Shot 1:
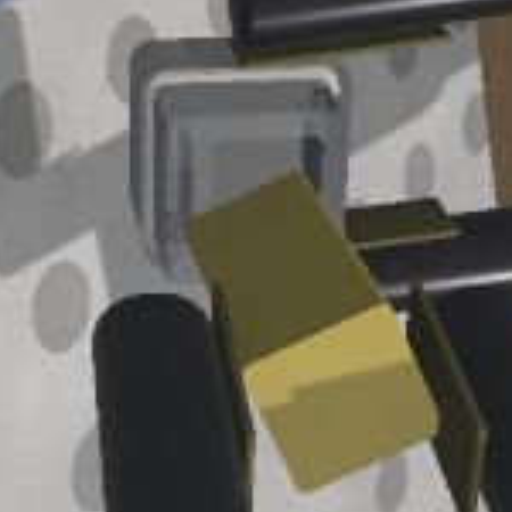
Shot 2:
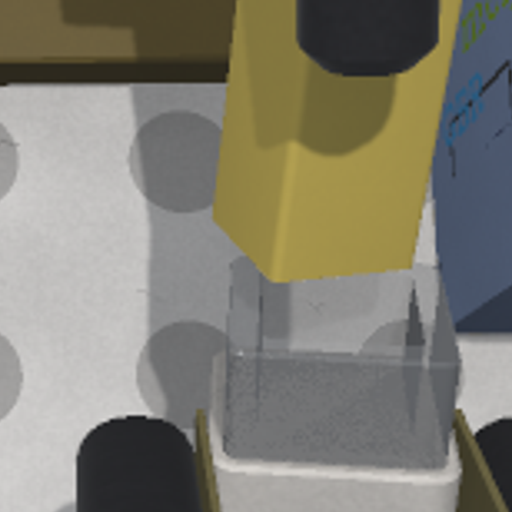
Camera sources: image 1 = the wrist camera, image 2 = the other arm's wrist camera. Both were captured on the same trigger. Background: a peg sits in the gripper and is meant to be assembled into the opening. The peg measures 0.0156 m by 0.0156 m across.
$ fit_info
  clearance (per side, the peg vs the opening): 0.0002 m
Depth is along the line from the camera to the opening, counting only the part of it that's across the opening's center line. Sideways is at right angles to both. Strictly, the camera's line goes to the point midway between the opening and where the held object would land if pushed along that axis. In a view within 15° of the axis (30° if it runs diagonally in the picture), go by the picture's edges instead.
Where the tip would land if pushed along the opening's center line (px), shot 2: [304, 303]
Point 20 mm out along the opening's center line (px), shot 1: [290, 270]
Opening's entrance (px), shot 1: [257, 199]
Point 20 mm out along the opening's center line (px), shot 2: [357, 122]
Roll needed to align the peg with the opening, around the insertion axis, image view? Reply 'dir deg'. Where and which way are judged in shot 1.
cw 24
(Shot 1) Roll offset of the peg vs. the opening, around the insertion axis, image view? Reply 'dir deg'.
ccw 24
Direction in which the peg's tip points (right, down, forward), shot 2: [-0.06, 0.87, 0.48]
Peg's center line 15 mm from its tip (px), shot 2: [330, 101]
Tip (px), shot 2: [309, 241]
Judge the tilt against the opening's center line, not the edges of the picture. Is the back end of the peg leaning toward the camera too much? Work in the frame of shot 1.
Yes
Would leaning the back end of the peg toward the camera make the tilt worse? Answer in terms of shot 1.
Yes
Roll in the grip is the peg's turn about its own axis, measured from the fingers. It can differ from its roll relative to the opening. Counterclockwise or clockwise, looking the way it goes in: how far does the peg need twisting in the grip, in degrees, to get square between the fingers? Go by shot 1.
clockwise, 25 degrees
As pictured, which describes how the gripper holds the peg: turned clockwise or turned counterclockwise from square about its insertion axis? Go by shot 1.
It's held turned counterclockwise from square.
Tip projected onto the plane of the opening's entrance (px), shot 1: [255, 226]
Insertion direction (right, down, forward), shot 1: [-0.08, -0.40, 0.92]
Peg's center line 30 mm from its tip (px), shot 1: [322, 359]
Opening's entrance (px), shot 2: [340, 305]
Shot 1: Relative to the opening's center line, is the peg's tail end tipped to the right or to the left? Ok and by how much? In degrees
Right, 1 deg
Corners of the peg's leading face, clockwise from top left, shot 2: [208, 215], [343, 203], [416, 268], [272, 283]
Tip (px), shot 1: [266, 250]
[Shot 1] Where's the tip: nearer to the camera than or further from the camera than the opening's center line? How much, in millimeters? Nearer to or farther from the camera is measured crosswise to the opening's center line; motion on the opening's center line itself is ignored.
Further, 3.2 mm
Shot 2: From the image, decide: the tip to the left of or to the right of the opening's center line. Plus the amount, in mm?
Left, 3.6 mm
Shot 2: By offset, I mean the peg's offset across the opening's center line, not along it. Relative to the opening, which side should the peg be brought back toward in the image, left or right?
Right
